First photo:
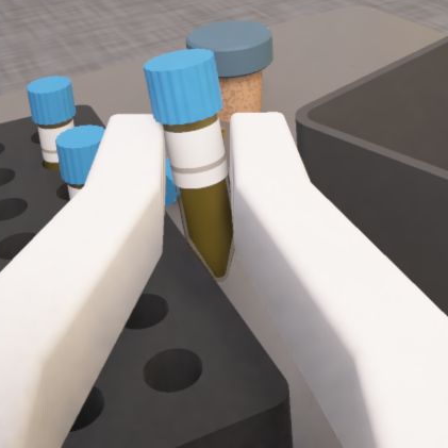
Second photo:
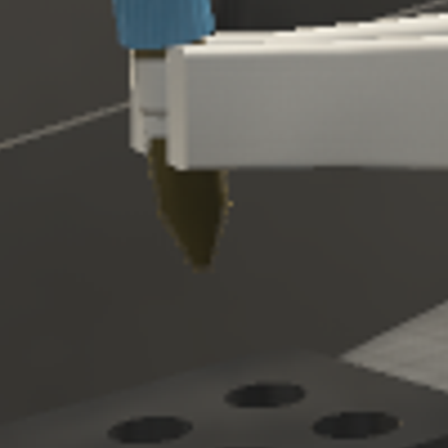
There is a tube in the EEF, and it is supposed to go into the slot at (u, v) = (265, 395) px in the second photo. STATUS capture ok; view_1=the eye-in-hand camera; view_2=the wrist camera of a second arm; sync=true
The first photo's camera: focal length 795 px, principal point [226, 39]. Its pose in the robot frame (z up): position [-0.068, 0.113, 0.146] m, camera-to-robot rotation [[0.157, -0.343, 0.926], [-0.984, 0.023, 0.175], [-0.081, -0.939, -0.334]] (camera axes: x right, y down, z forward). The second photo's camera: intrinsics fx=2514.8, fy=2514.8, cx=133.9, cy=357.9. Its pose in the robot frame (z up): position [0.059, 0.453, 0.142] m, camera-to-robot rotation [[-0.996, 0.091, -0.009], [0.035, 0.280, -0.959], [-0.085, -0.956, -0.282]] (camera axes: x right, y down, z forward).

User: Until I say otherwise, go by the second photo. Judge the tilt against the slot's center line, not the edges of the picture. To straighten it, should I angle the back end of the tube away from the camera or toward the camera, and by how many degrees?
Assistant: Away from the camera, 6.0 degrees

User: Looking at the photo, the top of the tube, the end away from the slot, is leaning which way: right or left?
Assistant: left

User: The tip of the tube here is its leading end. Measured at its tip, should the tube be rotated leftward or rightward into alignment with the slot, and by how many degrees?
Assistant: Leftward, 3.9°

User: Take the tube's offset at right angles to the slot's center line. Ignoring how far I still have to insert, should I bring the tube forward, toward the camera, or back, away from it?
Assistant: I should bring it forward.

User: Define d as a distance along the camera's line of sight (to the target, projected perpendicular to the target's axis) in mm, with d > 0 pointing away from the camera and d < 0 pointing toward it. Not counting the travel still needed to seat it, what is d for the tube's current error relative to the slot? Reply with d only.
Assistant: 8.5
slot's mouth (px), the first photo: [172, 369]
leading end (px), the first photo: [220, 278]
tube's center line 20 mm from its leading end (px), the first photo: [200, 174]
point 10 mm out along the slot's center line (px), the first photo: [166, 323]
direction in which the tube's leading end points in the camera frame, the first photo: [0.17, 0.95, 0.25]
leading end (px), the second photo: [203, 270]
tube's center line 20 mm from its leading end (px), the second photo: [180, 123]
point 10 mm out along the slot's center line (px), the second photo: [260, 320]
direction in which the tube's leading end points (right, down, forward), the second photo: [0.15, 0.91, 0.38]
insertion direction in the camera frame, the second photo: [0.08, 0.96, 0.28]
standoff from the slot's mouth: 14.8 mm
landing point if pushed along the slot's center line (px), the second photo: [211, 380]
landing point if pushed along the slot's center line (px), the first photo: [227, 346]

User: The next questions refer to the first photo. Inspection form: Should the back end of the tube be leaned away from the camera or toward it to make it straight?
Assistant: The back end should be leaned 5.7° toward the camera.
